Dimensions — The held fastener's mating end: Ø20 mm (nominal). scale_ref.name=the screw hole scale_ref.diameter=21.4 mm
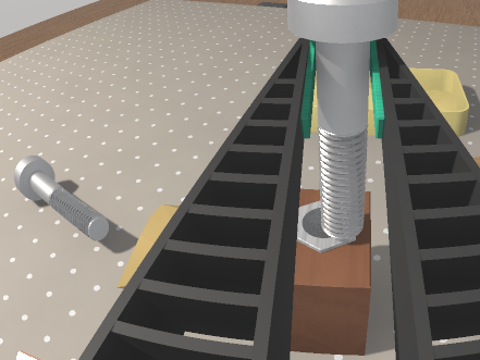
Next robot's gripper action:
Move the held fastener 9 mm left and 5 mm to the far side. Then push it straight in.
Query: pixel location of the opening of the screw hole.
(324, 222)
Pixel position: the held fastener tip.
(342, 225)
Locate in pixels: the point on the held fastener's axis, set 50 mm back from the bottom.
(342, 139)
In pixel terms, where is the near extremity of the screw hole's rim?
(323, 238)
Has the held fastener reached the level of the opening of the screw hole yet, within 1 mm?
no
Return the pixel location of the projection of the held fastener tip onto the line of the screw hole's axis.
(323, 217)
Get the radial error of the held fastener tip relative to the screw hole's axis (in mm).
10 mm
